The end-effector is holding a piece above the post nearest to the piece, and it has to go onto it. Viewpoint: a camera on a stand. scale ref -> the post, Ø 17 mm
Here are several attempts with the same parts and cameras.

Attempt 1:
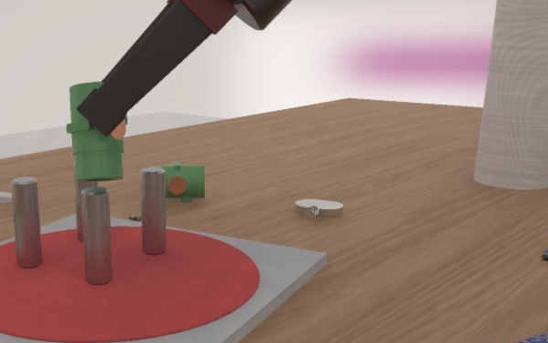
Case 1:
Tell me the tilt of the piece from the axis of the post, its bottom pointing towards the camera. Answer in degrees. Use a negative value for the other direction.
18

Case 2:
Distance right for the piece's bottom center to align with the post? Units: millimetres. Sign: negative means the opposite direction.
-3
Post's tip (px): [95, 189]
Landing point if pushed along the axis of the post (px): [100, 189]

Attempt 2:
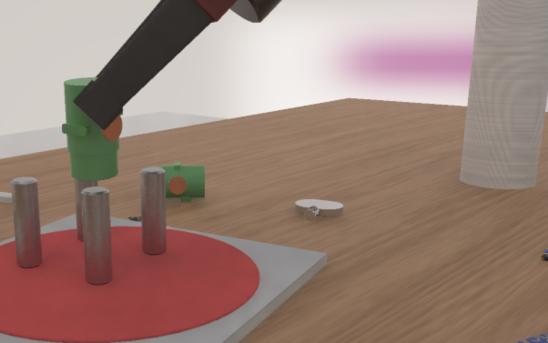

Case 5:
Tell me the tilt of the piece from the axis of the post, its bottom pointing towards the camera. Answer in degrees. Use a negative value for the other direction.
-4

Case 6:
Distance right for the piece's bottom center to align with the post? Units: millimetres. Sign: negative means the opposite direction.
0
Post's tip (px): [95, 189]
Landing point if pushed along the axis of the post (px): [95, 188]

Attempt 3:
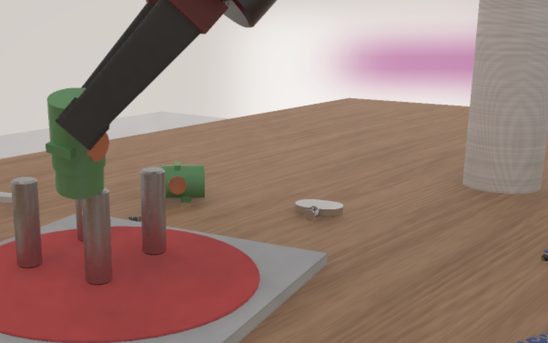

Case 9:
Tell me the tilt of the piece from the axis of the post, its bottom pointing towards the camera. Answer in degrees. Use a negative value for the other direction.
-16

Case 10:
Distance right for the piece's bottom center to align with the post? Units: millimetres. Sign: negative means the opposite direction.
9
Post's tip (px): [95, 189]
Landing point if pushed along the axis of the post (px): [80, 193]

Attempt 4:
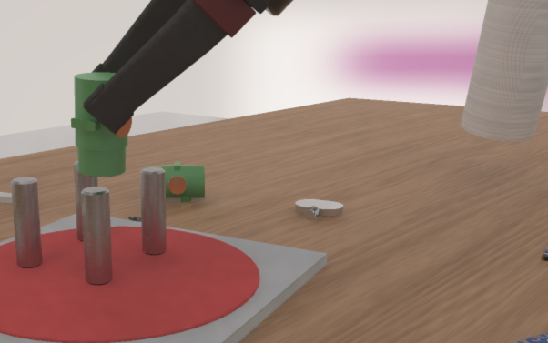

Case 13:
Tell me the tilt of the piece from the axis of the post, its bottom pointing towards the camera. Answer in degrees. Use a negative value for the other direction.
-4

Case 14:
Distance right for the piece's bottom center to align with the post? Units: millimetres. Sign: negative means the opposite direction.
-5
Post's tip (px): [95, 189]
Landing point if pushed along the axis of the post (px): [102, 189]

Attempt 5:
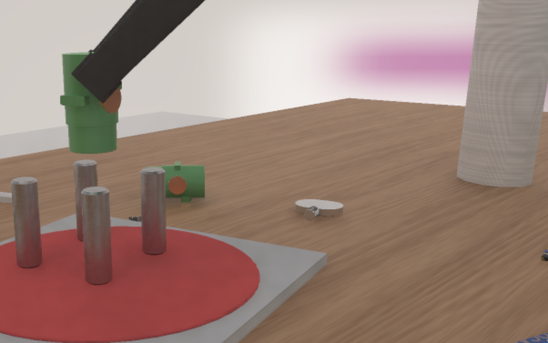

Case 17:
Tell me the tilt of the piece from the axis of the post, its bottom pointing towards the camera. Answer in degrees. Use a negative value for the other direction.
0

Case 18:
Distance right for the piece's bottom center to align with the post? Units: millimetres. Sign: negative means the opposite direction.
0
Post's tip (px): [95, 189]
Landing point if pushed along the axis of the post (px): [95, 189]

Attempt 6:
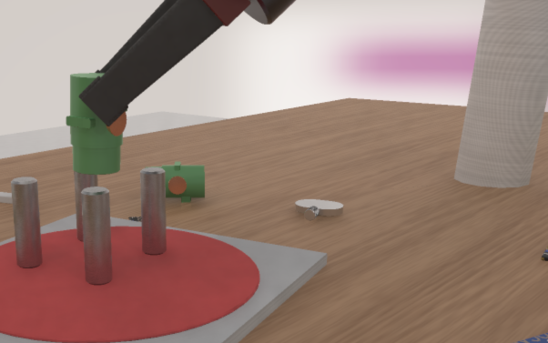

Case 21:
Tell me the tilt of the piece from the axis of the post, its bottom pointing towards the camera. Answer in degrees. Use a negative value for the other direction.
-1

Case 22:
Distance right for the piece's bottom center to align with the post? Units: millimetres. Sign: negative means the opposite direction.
-1
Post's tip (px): [95, 189]
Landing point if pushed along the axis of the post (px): [97, 188]
